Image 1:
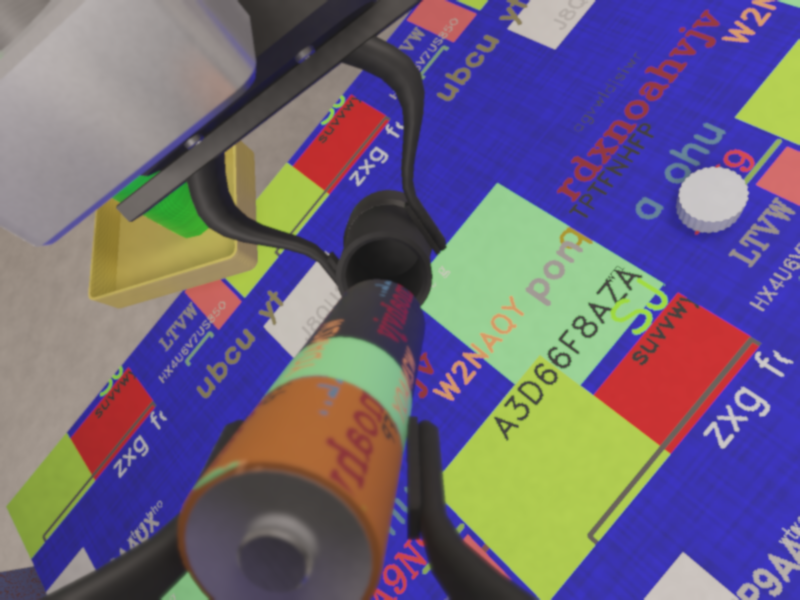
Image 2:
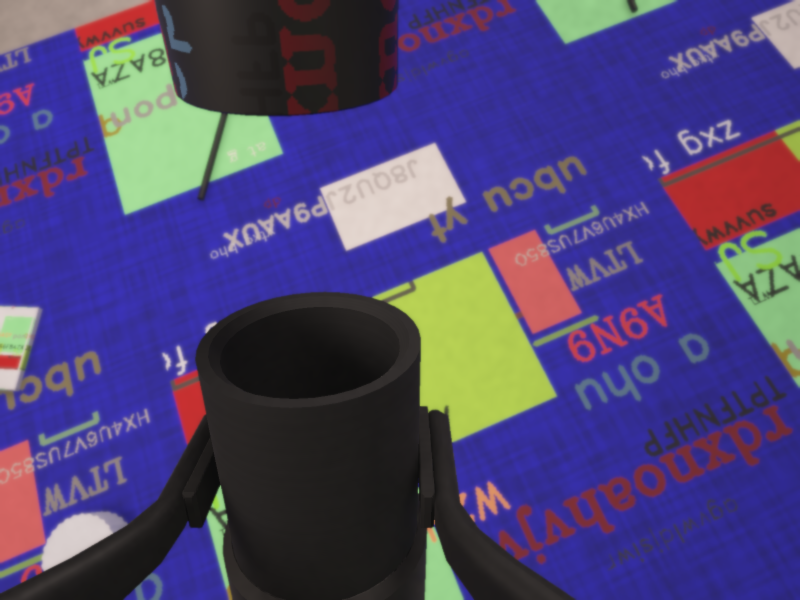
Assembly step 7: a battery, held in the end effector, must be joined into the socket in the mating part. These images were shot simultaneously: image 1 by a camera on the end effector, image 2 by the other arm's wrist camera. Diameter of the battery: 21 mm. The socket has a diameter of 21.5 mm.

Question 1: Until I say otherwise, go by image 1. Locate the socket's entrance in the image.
[384, 278]
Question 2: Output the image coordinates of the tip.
[379, 324]
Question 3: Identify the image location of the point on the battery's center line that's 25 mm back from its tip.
[359, 369]
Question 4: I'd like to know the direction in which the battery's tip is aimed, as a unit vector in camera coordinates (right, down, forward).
[0.11, -0.28, 0.95]
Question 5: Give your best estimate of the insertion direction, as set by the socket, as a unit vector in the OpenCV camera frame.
[0.01, -0.40, 0.92]
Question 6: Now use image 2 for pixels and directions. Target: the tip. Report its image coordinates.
[290, 87]
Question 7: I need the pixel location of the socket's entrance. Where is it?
[311, 338]
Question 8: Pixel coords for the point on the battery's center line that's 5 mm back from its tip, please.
[284, 30]
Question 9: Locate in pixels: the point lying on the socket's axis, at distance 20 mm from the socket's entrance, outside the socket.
[297, 173]
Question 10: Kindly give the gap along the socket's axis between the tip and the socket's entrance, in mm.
28.4
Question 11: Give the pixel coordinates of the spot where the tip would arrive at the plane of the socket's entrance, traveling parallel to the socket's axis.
[311, 339]
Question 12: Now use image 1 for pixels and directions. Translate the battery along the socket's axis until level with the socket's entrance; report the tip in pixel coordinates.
[383, 278]
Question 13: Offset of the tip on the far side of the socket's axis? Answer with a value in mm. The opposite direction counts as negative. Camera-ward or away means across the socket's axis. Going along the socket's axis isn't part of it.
0.0
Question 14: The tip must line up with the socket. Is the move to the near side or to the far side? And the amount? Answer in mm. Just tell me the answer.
0.0 mm
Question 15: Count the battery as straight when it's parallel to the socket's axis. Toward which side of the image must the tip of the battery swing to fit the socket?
Left
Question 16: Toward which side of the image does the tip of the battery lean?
Right
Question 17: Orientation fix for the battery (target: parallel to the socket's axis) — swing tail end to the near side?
no
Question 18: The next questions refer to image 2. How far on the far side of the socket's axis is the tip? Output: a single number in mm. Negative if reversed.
-0.1
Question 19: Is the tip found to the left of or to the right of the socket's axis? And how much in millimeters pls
0.1 mm right
